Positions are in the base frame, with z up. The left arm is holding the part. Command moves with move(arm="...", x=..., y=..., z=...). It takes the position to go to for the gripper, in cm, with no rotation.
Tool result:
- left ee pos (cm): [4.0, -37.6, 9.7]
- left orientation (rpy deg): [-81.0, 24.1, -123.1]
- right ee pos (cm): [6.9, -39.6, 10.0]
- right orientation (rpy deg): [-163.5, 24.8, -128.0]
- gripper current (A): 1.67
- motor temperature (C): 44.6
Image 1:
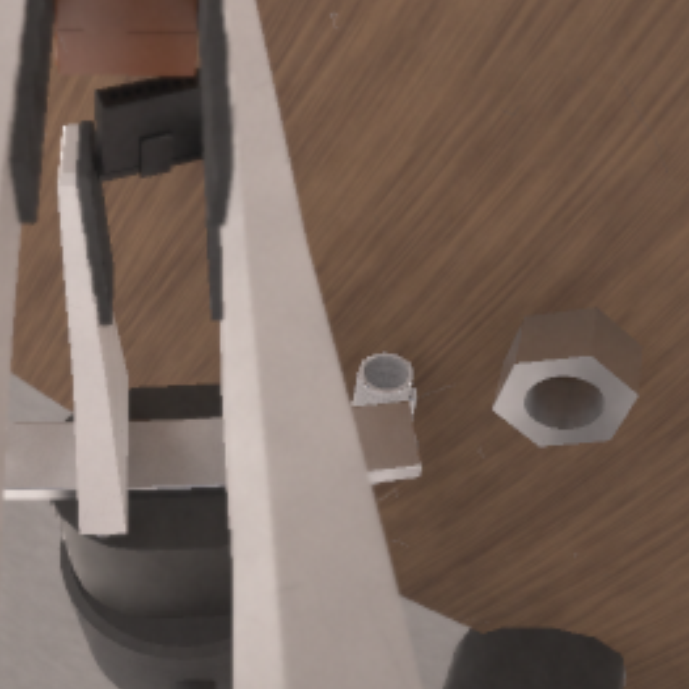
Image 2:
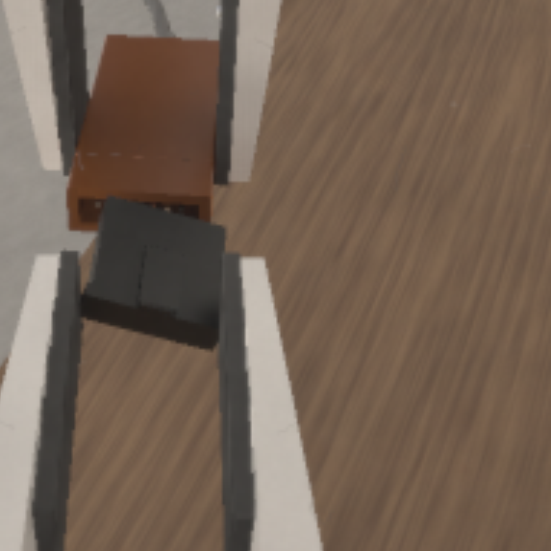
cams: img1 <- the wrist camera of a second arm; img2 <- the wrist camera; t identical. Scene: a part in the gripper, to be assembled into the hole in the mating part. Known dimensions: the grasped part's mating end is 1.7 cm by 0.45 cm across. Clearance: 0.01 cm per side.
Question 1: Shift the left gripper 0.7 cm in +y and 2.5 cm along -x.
move(arm="left", x=1.5, y=-36.9, z=9.7)
